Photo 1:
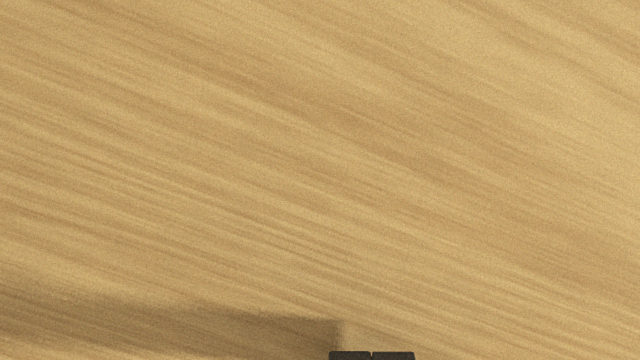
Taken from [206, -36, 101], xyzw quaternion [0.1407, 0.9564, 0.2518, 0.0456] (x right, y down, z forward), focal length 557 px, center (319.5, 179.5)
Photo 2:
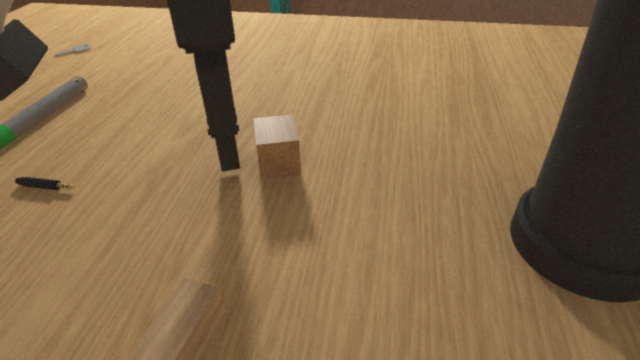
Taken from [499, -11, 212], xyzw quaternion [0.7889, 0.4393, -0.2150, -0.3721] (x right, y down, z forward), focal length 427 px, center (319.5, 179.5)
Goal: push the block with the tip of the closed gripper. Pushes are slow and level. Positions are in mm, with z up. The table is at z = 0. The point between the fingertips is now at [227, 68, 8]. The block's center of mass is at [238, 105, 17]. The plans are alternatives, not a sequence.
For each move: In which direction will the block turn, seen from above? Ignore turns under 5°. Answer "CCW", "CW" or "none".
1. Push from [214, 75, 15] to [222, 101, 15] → CW
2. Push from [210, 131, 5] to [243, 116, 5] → CW
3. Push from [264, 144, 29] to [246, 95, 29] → CW
